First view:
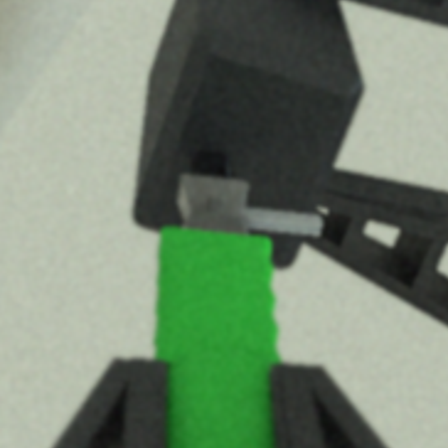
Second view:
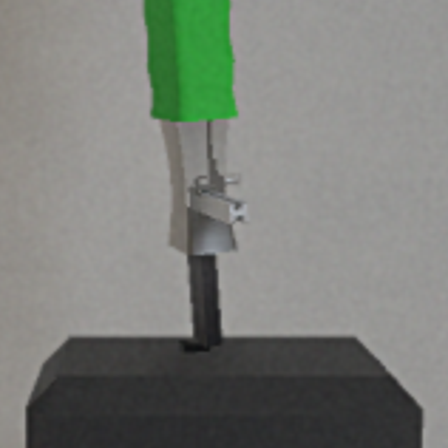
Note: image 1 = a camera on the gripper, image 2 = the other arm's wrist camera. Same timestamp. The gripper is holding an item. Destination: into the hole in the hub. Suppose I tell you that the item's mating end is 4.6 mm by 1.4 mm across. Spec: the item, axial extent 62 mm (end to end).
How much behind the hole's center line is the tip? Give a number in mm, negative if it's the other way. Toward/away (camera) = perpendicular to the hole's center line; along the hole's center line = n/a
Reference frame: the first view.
-1.4

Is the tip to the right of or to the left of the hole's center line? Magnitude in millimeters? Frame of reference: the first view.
left, 0.5 mm

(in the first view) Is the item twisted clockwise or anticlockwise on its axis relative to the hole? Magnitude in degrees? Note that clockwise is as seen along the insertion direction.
anticlockwise, 12°

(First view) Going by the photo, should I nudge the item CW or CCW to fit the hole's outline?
Nudge it 12° CW.
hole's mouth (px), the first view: (215, 165)
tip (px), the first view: (211, 155)
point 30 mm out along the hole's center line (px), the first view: (216, 322)
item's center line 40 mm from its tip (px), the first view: (218, 415)
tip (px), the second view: (208, 341)
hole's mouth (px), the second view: (194, 346)
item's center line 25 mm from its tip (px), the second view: (185, 22)
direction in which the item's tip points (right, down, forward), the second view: [0.08, 0.99, 0.10]
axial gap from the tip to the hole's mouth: 0.2 mm
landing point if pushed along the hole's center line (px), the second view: (208, 344)
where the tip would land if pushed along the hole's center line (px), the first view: (211, 154)
